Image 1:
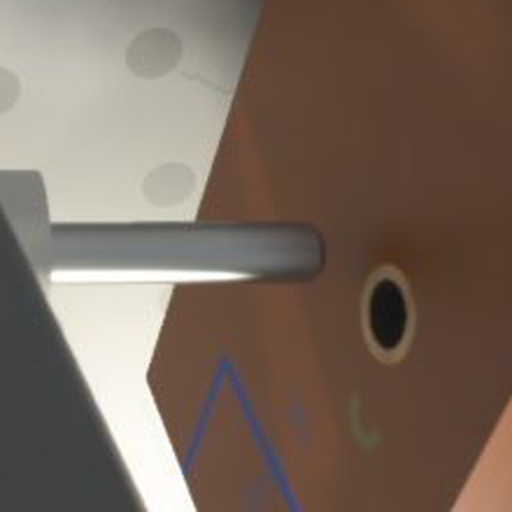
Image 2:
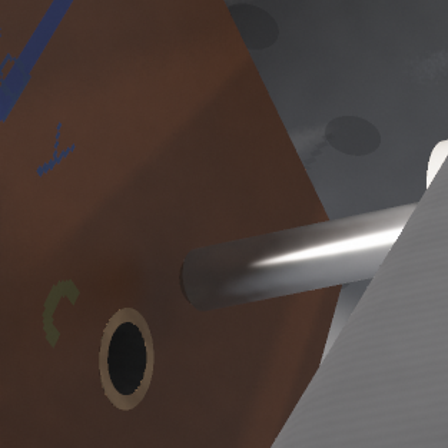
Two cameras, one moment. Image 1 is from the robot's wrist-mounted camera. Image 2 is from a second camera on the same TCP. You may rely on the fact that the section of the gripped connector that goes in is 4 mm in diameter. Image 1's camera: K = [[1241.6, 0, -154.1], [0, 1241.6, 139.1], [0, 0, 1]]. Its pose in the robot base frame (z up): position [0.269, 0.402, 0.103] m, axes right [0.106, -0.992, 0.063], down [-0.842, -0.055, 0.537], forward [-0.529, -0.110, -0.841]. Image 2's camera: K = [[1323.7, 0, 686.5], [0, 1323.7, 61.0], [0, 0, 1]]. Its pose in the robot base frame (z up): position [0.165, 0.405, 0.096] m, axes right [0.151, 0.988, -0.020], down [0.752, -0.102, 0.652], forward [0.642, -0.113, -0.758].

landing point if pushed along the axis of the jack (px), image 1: (349, 253)
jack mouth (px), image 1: (387, 314)
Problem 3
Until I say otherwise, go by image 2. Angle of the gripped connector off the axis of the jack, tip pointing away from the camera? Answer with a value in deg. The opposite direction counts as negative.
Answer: 3
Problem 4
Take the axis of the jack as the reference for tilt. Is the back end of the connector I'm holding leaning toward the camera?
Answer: Yes.
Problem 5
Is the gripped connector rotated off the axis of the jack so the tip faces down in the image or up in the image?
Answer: down
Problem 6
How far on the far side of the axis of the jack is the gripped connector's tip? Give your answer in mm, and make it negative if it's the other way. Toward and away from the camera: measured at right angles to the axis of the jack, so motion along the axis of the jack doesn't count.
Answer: 4
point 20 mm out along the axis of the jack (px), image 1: (65, 300)
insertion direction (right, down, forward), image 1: [0.99, 0.06, 0.11]
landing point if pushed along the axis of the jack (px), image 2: (158, 284)
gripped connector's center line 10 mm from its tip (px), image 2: (339, 251)
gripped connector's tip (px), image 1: (317, 252)
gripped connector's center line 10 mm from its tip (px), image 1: (161, 252)
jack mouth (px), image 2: (126, 358)
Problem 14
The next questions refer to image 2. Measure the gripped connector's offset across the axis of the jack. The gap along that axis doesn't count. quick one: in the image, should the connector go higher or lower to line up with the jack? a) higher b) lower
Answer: b
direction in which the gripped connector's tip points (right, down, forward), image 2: [-0.97, 0.21, 0.14]
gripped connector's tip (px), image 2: (191, 281)
